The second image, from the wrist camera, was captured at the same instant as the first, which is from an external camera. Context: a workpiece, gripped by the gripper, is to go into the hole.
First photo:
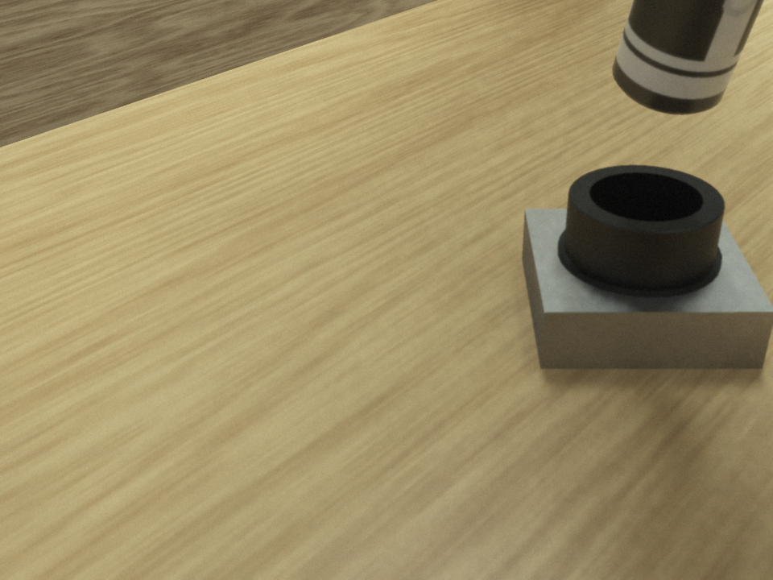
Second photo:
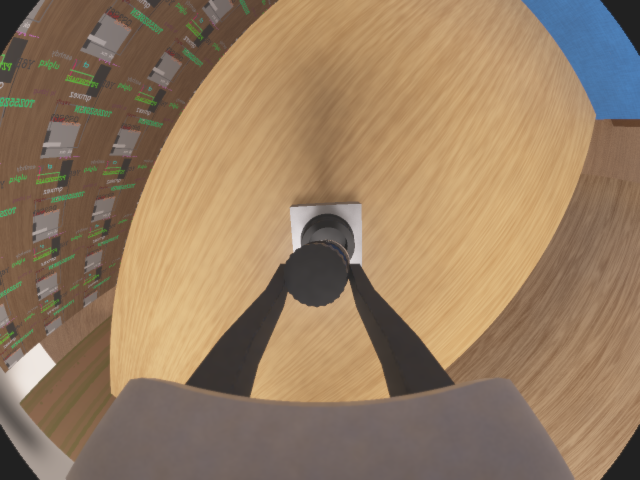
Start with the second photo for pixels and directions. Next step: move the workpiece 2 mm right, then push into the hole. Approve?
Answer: Not yet. Swing the workpiece's rear end 6.3° right and 15.5° to the far side, pivoting on its leading end. Then make that move, and slide it straight in.
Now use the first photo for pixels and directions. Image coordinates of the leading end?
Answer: (665, 85)
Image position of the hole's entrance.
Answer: (645, 195)
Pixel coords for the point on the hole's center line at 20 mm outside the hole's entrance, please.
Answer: (653, 134)
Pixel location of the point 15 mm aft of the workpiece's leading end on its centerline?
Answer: (682, 39)
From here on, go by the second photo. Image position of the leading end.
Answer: (327, 262)
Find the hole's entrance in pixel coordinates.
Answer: (328, 246)
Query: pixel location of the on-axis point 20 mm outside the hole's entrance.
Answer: (328, 254)
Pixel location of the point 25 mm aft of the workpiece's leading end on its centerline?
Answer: (323, 266)
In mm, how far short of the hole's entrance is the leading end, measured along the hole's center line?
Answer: 35 mm
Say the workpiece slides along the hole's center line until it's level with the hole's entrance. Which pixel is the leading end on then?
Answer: (326, 247)
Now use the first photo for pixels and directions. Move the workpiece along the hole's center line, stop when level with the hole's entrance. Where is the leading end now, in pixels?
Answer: (650, 195)
